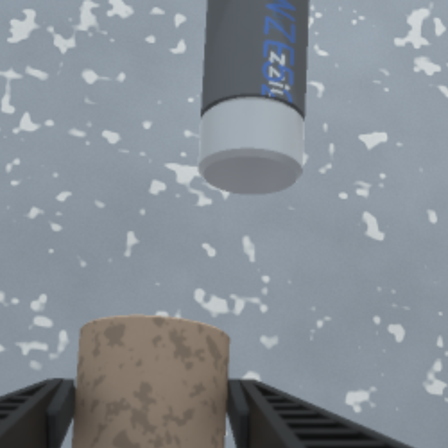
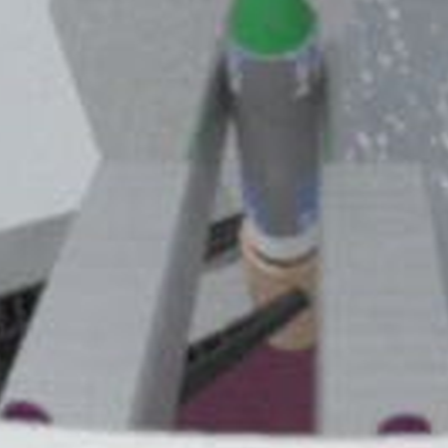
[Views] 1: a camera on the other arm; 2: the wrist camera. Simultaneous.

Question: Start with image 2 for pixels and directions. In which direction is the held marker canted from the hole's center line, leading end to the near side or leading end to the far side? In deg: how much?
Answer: 0 degrees
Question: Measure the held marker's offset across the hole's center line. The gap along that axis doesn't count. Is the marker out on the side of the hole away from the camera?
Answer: No
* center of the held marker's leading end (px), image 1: (249, 176)
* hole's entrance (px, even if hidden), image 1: (155, 334)
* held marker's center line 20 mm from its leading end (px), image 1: (255, 68)
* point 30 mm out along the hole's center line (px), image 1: (165, 169)
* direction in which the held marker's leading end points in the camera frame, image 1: [-0.05, 0.99, -0.14]
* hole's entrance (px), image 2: (286, 233)
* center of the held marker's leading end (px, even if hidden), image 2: (284, 229)
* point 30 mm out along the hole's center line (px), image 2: (282, 172)
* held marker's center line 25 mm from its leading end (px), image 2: (280, 171)
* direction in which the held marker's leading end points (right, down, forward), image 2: [0.00, 0.67, 0.74]
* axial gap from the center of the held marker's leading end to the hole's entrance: 2.8 cm
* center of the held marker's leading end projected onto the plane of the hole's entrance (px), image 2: (288, 282)
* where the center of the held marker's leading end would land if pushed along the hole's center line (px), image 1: (242, 332)
